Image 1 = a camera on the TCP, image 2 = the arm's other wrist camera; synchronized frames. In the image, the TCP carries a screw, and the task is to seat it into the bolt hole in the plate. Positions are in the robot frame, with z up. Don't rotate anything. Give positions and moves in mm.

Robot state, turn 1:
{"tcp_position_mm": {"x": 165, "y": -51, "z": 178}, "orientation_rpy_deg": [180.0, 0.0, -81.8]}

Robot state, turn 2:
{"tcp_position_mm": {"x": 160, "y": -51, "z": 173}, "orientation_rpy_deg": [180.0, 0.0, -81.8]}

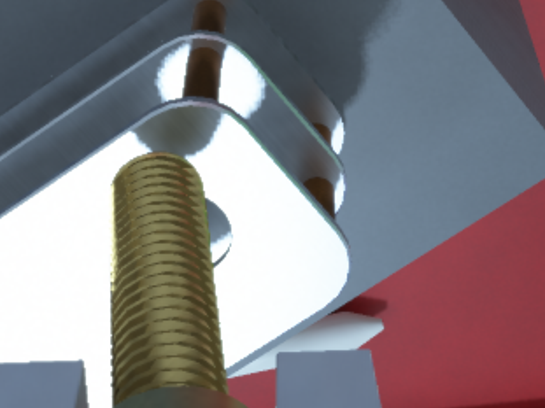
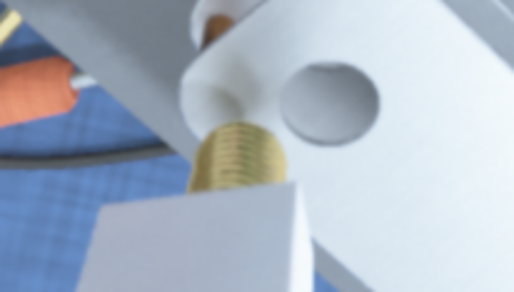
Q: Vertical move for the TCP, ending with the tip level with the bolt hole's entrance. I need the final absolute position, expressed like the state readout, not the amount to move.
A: {"x": 160, "y": -51, "z": 166}
